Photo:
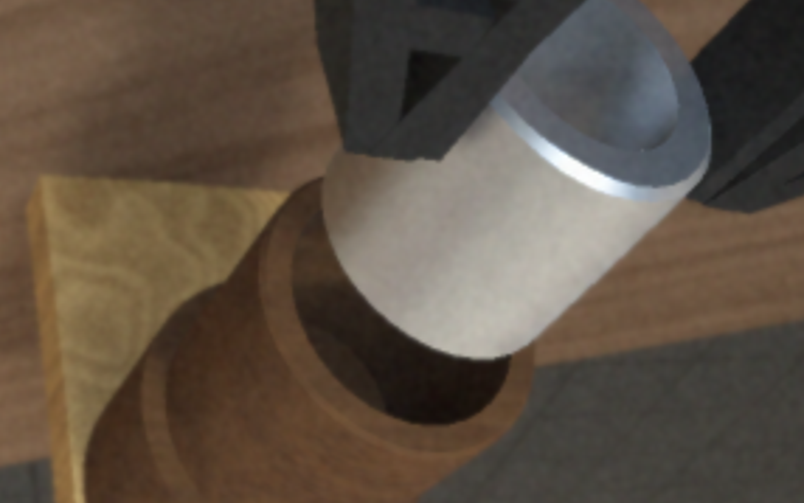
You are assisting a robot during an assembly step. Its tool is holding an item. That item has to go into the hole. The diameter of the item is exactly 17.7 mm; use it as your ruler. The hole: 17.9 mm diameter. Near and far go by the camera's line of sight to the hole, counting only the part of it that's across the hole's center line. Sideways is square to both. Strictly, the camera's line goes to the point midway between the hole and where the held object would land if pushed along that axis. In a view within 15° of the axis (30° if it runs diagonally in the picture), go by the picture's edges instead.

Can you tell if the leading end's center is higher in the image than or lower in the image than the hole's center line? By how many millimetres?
higher, 1.5 mm
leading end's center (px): (443, 235)
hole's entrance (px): (405, 305)
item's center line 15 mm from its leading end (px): (555, 100)

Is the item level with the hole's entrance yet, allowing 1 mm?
no
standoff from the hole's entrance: 7.8 mm
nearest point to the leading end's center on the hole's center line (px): (458, 252)
